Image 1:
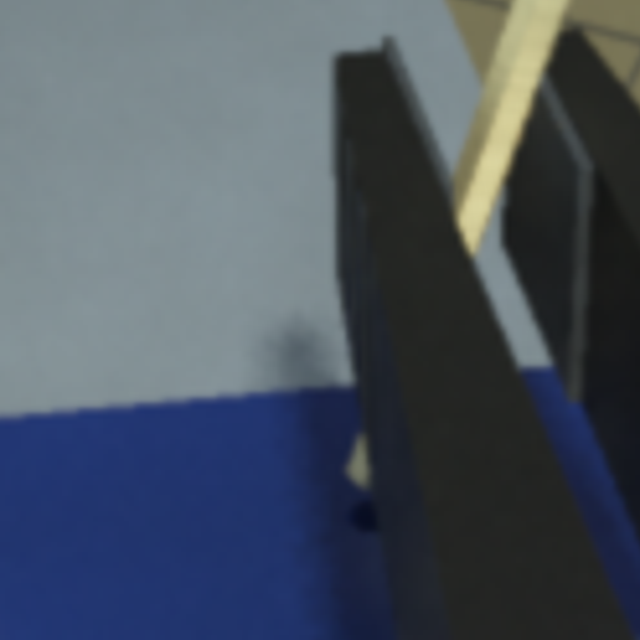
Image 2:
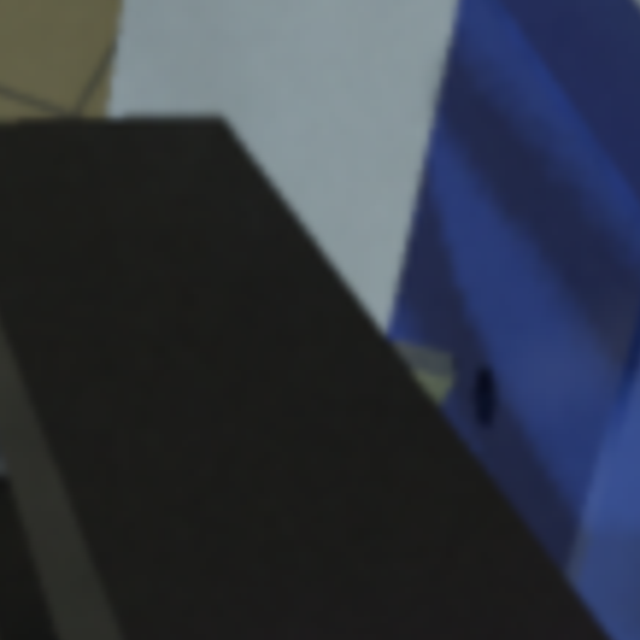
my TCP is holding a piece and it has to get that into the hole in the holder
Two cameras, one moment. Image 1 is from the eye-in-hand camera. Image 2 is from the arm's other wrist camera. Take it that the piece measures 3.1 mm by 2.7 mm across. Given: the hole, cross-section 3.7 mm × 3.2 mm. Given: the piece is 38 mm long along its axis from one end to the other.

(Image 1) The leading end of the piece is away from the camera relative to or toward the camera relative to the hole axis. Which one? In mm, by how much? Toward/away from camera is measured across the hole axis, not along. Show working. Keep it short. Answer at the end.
Image 1: tip at (369, 478), hole at (372, 516)
Image 2: tip at (442, 379), hole at (484, 397)
Let g be the gap along the axis, d the offset away from image 1's camera, and s the offset to the right in image 1
s ≈ -0.2 mm
In image 1 it looks 2.4 mm out along the axis: 0.79 g + 0.61 d = 2.4
In image 2 it looks -1.0 mm across the axis (down is positive): -0.69 d - 0.72 s = -1.0
Solving: g = 1.8 mm, d = 1.7 mm
Answer: away, 1.7 mm

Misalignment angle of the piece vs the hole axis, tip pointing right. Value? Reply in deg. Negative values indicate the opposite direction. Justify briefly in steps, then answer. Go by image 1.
Tip at (369, 478)
30 mm back along its center line: (520, 60)
If it were straight, that would be at (363, 53)
The difference has a component of 158.4 px right
At about 18.05 px/mm, that's 158.4 / 18.05 = 8.8 mm
Its back end leans asin(8.8 / 30) = 17° that way, so its tip points left
Answer: -17

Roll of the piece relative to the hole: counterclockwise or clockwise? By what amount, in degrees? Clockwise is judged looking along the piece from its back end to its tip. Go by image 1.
Can't tell exactly from this view: somewhere between 22 degrees clockwise and 10 degrees counterclockwise. A closer look or another angle would help.
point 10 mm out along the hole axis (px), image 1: (371, 385)
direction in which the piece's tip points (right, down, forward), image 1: [-0.19, 0.82, 0.53]
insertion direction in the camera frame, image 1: [0.10, 0.84, 0.54]
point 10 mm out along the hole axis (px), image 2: (294, 400)
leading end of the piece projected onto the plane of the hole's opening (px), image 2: (475, 378)
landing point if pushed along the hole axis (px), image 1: (369, 500)

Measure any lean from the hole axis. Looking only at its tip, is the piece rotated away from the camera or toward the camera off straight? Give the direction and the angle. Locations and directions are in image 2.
Away from the camera, 10°

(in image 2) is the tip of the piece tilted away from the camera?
yes
